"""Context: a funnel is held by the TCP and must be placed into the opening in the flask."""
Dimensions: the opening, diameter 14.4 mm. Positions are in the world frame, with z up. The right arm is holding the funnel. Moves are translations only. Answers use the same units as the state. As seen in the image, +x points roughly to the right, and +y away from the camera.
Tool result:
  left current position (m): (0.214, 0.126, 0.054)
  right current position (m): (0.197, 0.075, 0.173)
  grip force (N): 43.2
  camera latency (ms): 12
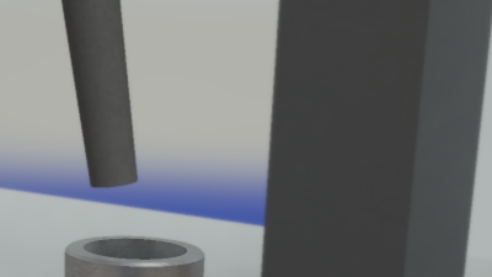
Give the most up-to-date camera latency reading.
12 ms
